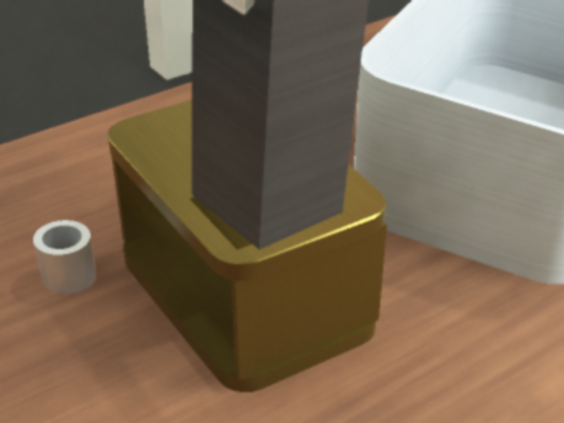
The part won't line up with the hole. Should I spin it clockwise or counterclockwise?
Spin it 7.9° clockwise.
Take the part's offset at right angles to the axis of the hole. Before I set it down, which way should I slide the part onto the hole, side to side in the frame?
Left
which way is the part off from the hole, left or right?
right
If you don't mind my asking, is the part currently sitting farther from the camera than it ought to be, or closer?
closer
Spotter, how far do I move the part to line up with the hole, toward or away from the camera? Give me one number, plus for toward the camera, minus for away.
-35.9 mm
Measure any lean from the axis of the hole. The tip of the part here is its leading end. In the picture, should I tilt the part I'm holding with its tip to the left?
No
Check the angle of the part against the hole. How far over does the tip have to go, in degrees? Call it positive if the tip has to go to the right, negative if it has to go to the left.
+3.6°
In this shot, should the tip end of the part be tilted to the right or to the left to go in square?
It should be tilted to the right.
